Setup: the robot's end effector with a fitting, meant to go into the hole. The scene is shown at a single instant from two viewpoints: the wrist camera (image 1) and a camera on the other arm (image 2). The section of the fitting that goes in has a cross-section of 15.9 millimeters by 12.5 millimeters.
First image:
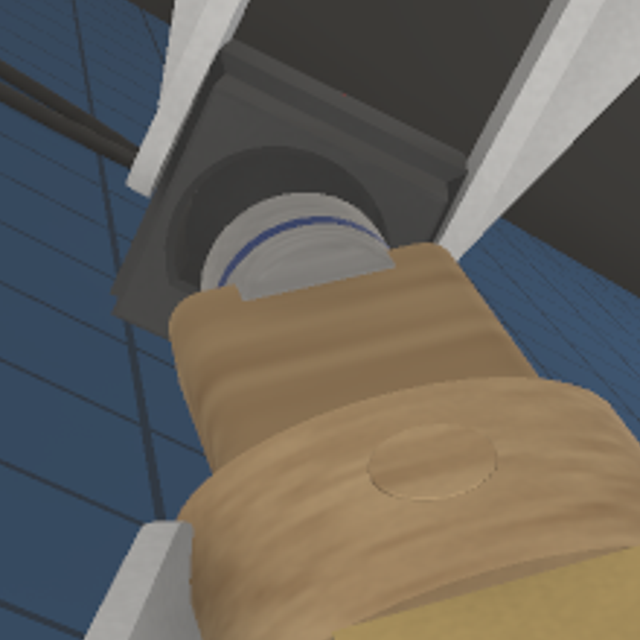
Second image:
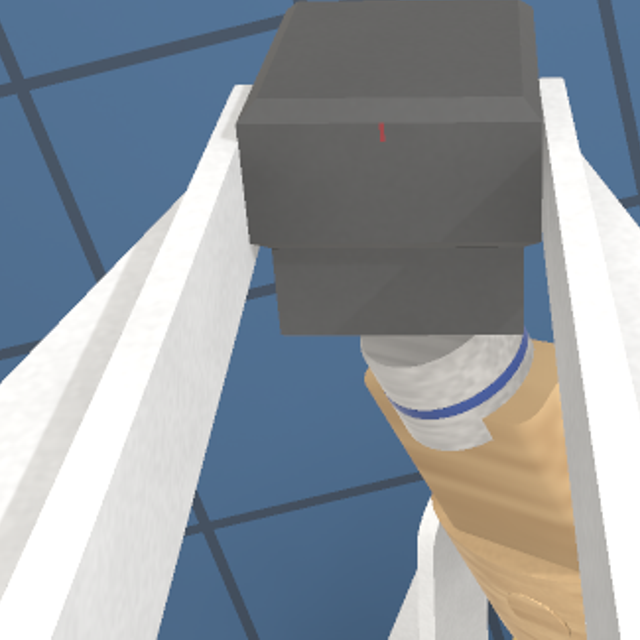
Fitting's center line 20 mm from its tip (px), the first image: [357, 396]
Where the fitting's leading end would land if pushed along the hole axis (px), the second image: [427, 269]
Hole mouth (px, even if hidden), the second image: [410, 267]
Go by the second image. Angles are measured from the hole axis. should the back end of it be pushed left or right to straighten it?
left
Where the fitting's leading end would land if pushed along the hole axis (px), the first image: [298, 265]
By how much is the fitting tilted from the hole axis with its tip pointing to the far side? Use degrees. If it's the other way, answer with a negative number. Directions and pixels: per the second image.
-3
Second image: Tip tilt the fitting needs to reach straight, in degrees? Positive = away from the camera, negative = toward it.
+3°
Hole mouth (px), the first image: [278, 258]
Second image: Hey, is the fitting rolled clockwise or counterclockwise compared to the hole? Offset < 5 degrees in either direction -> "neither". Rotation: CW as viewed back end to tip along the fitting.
Counterclockwise
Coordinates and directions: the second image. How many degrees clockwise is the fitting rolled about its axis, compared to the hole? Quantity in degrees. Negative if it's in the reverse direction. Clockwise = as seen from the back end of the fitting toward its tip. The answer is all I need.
-34
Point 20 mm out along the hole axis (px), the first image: [258, 316]
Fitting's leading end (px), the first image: [294, 277]
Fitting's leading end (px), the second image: [429, 308]
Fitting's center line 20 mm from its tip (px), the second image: [502, 440]
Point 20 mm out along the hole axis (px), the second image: [417, 426]
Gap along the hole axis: 5 mm
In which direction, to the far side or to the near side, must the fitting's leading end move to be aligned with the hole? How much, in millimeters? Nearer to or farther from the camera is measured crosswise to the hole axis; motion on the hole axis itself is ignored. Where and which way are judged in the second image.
0 mm
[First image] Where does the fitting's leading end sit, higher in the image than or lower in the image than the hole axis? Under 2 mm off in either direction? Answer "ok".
ok
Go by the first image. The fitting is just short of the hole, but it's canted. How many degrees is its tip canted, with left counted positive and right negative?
+16°
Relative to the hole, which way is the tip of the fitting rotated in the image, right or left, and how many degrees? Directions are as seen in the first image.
Left, 16 degrees
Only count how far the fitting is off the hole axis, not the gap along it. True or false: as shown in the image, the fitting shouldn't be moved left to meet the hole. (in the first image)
False
